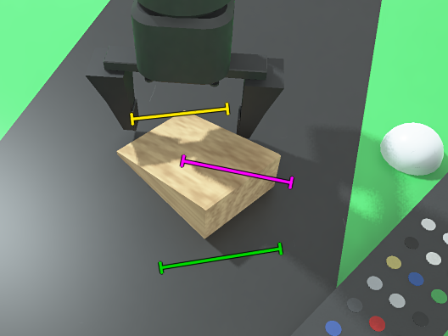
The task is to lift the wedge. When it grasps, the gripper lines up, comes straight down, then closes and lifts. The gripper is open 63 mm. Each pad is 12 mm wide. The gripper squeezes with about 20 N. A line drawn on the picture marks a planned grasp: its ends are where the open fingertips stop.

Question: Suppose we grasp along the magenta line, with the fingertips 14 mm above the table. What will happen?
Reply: A finger hits the wedge on the way in.
